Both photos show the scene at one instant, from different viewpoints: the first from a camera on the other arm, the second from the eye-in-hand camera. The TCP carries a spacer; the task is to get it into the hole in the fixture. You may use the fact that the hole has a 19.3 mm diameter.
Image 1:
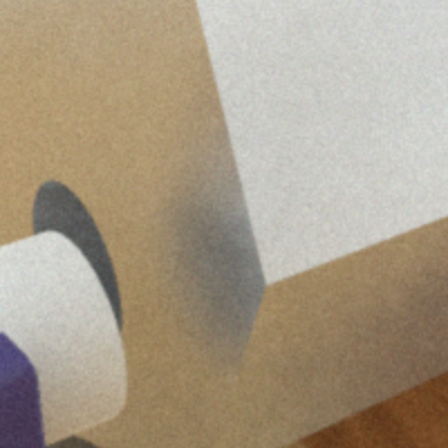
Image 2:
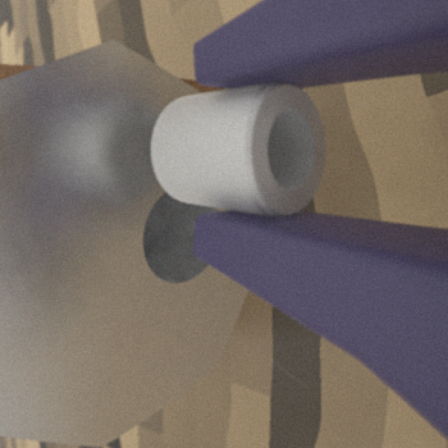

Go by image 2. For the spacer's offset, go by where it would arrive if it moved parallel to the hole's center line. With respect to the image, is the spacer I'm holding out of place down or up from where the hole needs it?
up

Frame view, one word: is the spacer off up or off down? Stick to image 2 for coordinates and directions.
up

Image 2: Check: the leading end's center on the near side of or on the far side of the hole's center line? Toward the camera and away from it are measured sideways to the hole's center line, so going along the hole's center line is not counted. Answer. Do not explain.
Near side

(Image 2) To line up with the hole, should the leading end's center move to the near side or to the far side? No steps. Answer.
Far side

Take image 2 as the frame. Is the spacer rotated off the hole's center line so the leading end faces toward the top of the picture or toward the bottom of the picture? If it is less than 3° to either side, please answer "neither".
neither

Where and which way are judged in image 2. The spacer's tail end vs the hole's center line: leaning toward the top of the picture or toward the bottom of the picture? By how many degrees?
0°

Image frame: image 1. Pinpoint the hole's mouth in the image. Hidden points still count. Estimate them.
(75, 269)

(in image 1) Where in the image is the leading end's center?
(77, 325)

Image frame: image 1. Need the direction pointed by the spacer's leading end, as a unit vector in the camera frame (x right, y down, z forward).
[0.81, -0.27, 0.52]

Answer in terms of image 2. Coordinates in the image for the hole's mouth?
(184, 234)

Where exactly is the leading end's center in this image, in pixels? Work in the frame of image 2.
(194, 149)

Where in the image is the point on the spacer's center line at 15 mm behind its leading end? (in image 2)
(261, 149)

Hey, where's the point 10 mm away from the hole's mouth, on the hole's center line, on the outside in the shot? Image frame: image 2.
(220, 243)

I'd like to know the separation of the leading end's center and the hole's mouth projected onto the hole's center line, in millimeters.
8

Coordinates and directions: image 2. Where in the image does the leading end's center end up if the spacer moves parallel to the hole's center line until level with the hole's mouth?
(166, 149)

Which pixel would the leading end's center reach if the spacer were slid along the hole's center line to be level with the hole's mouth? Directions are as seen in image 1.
(152, 297)

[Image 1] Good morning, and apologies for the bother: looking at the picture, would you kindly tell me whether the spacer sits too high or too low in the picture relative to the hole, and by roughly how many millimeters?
Too low, by 5 mm

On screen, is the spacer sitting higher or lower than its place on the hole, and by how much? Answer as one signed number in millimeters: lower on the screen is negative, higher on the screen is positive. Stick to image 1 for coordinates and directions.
-5 mm
